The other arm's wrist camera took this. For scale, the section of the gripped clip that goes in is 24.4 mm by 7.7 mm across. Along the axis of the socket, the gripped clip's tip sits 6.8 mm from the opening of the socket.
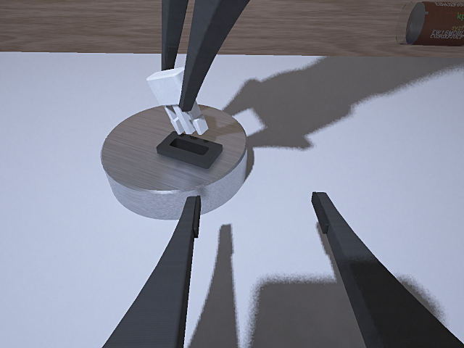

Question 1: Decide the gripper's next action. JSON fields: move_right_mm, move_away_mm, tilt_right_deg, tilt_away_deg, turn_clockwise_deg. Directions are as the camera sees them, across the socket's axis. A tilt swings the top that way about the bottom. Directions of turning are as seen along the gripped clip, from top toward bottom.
{"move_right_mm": -3.4, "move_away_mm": -6.4, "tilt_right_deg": 18, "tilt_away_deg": -13, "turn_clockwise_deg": -9}

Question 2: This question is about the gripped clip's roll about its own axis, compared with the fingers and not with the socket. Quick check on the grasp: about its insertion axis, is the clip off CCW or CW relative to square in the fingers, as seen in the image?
CCW

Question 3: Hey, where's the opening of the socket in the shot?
(189, 146)

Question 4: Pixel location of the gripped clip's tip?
(192, 131)

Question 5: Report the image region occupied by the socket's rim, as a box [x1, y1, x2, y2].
[168, 137, 210, 155]

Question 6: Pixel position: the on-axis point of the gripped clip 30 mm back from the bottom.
(171, 88)

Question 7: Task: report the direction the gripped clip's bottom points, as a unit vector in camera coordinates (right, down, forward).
[0.35, 0.78, 0.52]

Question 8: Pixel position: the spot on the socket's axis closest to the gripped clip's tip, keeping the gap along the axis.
(188, 137)

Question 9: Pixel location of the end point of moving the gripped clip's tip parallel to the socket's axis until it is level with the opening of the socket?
(193, 139)

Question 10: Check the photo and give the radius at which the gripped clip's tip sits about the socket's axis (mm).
7.2 mm
